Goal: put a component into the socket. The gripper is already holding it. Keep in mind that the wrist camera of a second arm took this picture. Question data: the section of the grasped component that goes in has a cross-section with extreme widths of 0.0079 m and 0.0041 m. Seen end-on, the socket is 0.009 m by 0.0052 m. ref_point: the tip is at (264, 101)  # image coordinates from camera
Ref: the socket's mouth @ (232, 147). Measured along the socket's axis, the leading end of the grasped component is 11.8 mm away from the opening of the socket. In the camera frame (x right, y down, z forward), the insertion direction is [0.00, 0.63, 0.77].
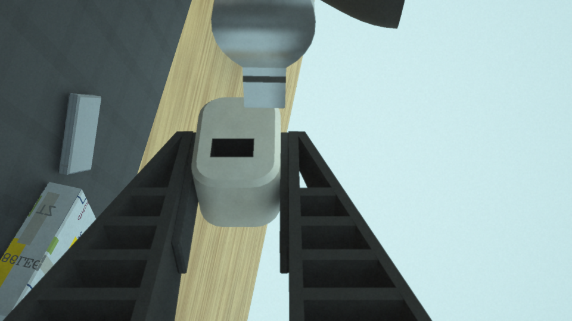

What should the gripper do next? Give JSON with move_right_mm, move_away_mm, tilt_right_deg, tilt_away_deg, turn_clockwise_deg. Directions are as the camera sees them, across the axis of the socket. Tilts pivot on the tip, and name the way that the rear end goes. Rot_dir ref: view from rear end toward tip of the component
{"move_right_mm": -7.3, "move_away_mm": -1.0, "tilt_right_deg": -2, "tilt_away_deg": -5, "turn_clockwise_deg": 0}
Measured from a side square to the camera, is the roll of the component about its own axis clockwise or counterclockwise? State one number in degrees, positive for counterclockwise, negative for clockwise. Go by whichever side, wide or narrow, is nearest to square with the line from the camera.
-2
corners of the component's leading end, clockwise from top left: (245, 95), (285, 95), (285, 108), (244, 108)
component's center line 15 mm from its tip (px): (264, 35)
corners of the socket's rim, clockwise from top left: (212, 138), (254, 138), (253, 157), (210, 157)
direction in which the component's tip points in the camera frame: [-0.02, 0.70, 0.71]
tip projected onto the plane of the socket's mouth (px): (266, 141)
